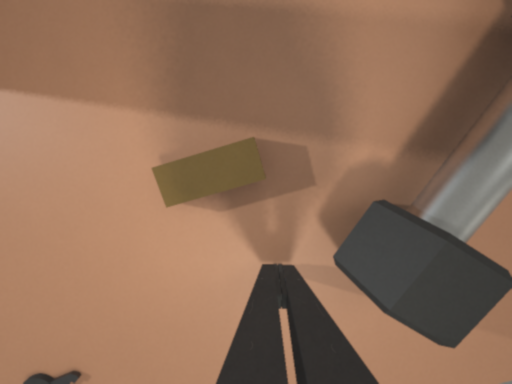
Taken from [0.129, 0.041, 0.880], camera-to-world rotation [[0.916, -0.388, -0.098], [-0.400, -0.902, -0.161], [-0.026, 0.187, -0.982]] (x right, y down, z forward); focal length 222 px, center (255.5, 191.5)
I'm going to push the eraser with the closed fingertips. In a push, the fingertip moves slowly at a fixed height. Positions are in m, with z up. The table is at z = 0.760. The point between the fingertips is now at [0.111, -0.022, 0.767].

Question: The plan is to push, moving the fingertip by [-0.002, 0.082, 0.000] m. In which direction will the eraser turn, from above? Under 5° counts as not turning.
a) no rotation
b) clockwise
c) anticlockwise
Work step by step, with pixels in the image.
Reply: The push goes from [277, 268] to [211, 130].
In the image, it goes mostly up.
The center of mass is at [211, 172].
The push's line passes right of the center of mass.
Pushing up, right of the center of mass, turns it counterclockwise.
Answer: c
